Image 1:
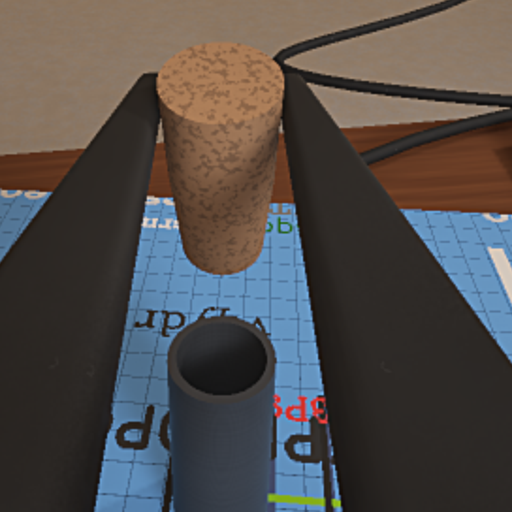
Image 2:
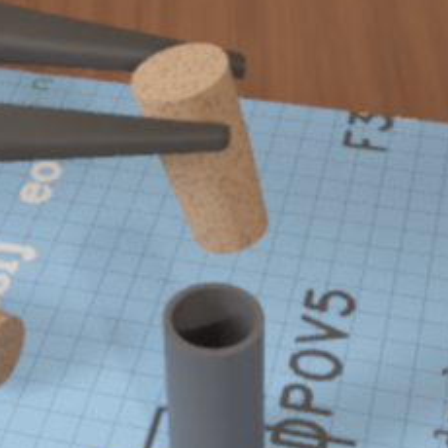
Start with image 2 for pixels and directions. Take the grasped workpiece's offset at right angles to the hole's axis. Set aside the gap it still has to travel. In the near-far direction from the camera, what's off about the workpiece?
It's too near the camera.

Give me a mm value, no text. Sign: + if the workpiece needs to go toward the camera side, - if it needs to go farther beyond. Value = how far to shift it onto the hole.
-1

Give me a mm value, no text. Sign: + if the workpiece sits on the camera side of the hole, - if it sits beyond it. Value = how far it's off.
1

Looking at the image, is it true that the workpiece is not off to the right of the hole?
No

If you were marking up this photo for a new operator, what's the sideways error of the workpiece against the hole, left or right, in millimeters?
Right, 4 mm

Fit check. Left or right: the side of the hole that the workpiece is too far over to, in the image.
Right

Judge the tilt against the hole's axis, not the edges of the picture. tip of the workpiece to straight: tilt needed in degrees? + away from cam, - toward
+3.2°

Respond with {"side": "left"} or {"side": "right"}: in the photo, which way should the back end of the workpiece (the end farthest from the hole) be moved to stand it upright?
{"side": "right"}
